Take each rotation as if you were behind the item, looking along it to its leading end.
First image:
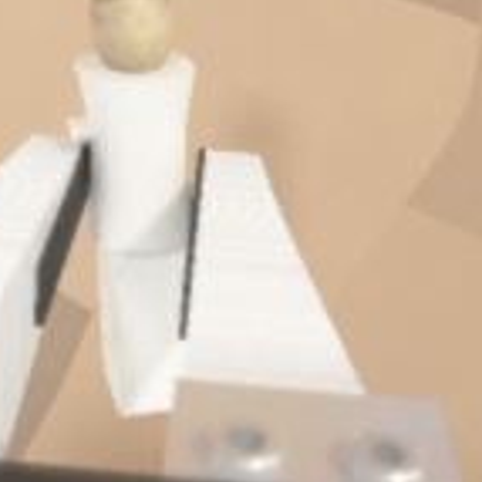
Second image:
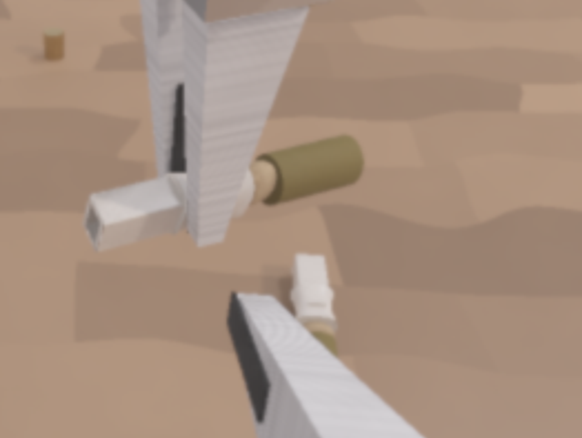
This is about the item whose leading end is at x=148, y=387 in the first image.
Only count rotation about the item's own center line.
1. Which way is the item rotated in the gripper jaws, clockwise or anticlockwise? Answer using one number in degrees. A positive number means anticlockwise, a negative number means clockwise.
15.9
